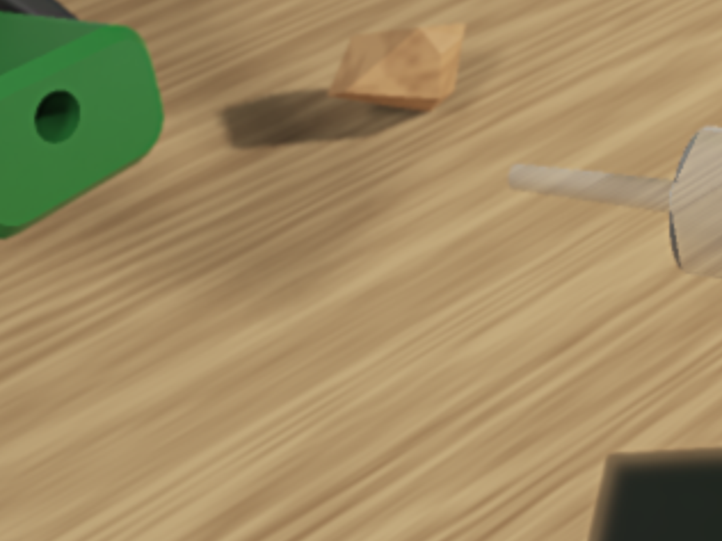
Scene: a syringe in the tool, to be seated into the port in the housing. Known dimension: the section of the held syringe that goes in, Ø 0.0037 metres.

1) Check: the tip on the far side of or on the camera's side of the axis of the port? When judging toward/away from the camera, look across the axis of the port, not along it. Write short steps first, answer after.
Tip at [515, 177], port at [57, 116]
Gap along the axis ≈ 64.7 mm
Pushed straight in, it lands at [64, 117]
Its miss has a component of 6.6 px away from the camera
Scale that way ≈ 6.64 px/mm
Offset = 6.6 / 6.64 = 1.0 mm
=> far side

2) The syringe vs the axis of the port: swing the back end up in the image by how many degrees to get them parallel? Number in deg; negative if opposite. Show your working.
Tip at [515, 177]
20 mm back along its center line: [677, 197]
If it were straight, that would be at [675, 198]
The difference has a component of 1.1 px up in the image
At about 9.18 px/mm, that's 1.1 / 9.18 = 0.1 mm
Its back end leans asin(0.1 / 20) = 0° that way
=> 0

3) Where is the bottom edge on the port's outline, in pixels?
[52, 143]

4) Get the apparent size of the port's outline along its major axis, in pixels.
55 px

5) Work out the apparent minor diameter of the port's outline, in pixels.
44 px

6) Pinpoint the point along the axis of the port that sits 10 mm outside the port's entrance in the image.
[121, 125]

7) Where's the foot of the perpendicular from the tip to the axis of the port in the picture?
[510, 176]
